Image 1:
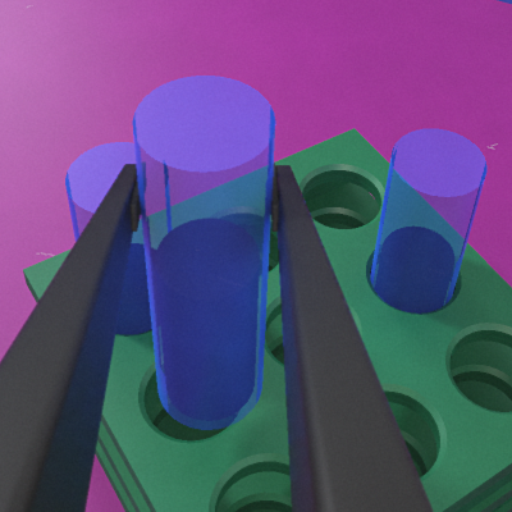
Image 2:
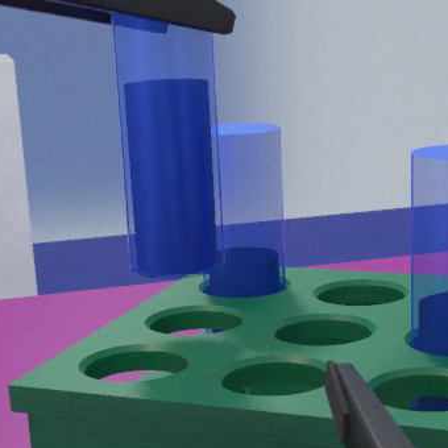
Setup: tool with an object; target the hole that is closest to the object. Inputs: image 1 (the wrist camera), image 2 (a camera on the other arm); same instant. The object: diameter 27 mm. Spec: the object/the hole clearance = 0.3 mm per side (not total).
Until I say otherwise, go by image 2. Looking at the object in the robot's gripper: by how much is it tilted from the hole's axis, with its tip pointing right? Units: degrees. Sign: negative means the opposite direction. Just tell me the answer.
0
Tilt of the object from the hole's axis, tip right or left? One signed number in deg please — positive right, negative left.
0
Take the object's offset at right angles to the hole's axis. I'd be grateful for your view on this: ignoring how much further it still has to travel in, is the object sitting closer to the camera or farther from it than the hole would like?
closer
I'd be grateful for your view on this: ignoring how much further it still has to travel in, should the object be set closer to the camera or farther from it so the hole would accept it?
farther
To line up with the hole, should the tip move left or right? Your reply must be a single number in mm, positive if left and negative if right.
-4.4
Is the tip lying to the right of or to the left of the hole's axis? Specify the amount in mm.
4.4 mm left
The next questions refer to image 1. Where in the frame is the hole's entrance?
(193, 392)
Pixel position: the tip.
(210, 383)
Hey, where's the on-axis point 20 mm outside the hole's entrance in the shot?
(192, 351)
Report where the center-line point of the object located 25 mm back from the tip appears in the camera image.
(209, 328)
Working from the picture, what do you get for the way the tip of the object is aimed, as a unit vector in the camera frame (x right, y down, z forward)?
[-0.07, 0.73, 0.68]
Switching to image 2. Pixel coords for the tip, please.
(177, 267)
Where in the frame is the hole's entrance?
(196, 319)
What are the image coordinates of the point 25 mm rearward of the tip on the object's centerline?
(172, 180)
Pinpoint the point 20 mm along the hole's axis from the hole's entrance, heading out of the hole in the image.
(192, 254)
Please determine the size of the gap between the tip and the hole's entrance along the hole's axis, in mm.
18.4
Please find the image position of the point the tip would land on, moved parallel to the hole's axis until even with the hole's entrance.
(181, 329)
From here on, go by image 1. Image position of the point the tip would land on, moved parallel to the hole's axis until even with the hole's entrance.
(211, 420)
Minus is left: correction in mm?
-4.5 mm
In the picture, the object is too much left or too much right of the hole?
Too much right
